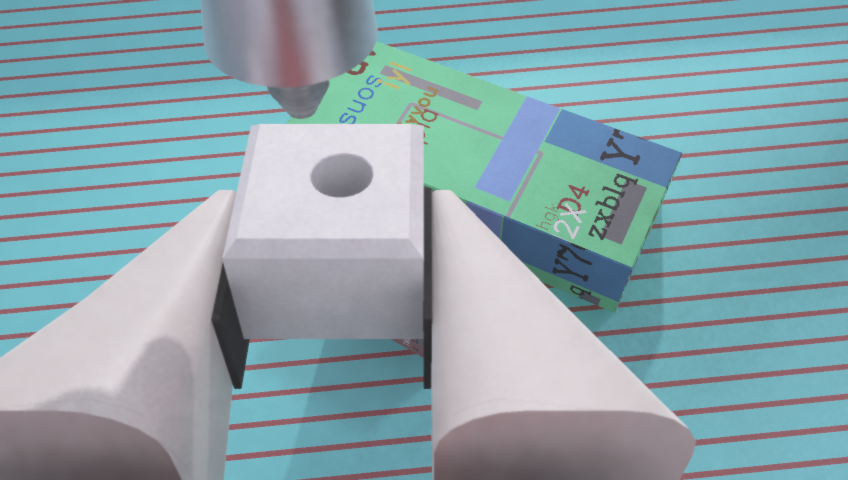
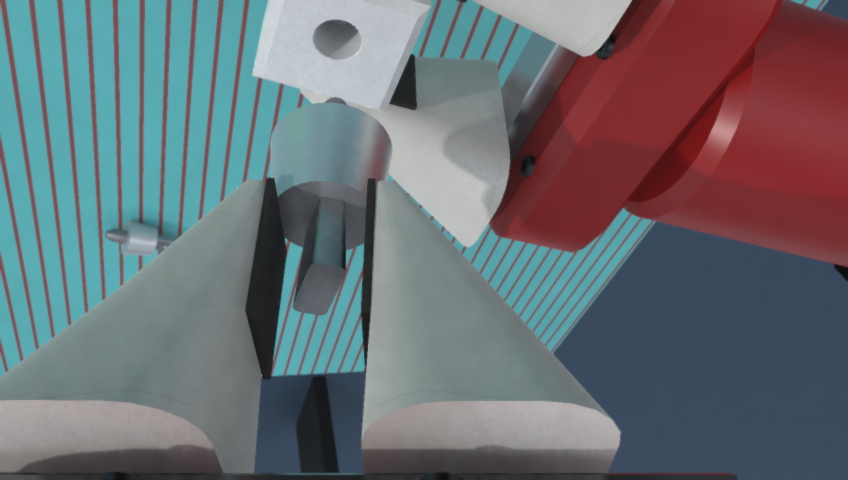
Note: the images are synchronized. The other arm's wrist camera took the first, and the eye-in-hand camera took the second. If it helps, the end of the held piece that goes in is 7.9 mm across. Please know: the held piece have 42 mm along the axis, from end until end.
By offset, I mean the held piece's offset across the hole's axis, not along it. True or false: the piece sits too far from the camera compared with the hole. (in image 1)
False
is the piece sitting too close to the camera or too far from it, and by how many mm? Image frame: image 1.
too close to the camera, 1 mm
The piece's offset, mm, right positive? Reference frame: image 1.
-4 mm
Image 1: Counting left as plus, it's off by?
4 mm
